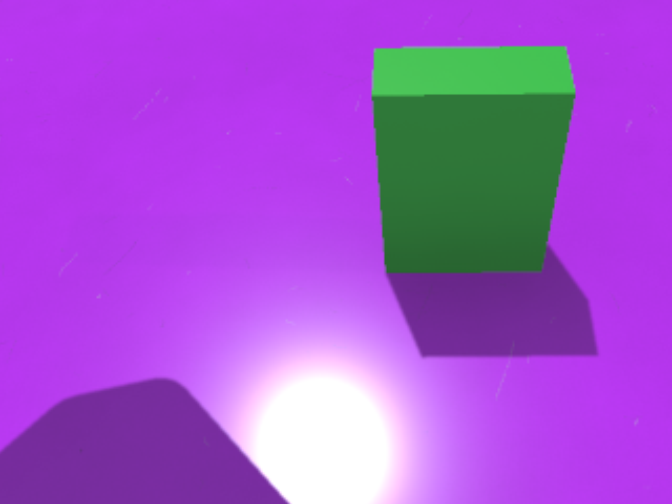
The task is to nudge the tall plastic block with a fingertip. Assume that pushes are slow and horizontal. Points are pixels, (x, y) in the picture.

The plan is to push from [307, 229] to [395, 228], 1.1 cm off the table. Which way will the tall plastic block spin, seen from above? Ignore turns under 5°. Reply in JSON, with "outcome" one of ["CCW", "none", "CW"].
{"outcome": "none"}
